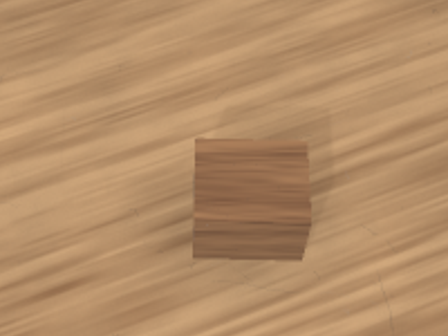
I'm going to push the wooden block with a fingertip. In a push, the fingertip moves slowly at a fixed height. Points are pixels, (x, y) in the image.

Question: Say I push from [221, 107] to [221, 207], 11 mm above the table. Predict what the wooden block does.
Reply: It slides, and turns counterclockwise by about 35° (seen from above).
